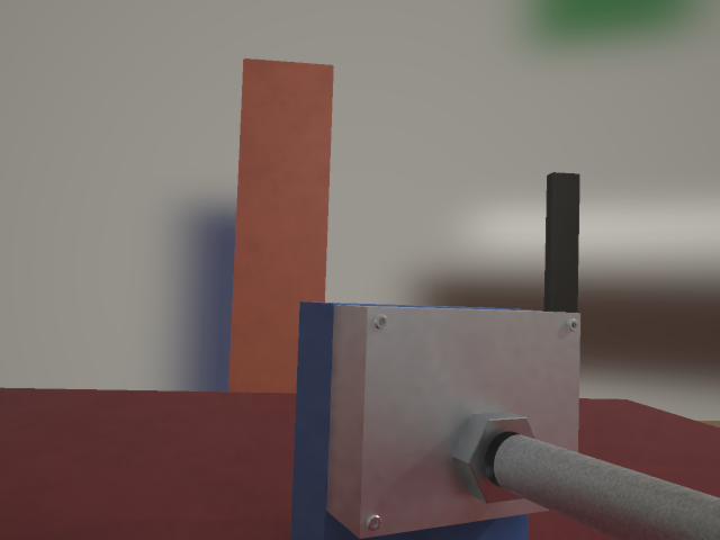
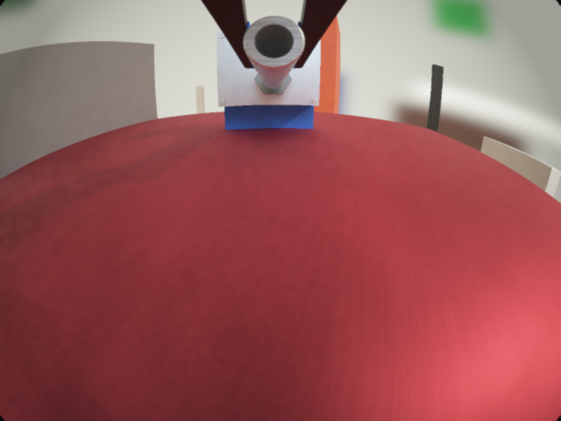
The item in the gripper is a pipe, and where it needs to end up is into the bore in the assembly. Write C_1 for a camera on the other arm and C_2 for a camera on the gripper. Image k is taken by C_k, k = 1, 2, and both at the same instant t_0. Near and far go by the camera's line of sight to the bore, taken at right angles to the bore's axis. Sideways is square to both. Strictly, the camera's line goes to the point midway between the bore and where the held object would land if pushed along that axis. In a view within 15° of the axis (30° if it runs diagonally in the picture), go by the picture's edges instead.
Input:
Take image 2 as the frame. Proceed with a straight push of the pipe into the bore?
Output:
Yes. It's lined up and straight, so push it straight in.
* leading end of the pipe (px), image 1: [516, 463]
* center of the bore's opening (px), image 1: [507, 459]
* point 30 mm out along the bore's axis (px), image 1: [562, 480]
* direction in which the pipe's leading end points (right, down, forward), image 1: [-0.43, 0.03, 0.90]
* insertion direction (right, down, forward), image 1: [-0.43, 0.03, 0.90]
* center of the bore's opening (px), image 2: [273, 78]
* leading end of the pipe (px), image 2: [273, 78]
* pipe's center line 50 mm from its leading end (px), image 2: [273, 71]
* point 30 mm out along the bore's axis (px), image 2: [273, 75]
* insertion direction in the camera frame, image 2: [-0.03, -0.49, 0.87]
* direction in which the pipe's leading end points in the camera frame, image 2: [-0.03, -0.49, 0.87]
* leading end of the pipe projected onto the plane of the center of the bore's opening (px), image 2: [273, 78]
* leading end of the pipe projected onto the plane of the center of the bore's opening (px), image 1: [507, 459]
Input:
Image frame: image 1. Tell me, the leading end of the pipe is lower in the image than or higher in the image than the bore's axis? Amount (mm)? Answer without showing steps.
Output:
0.0 mm
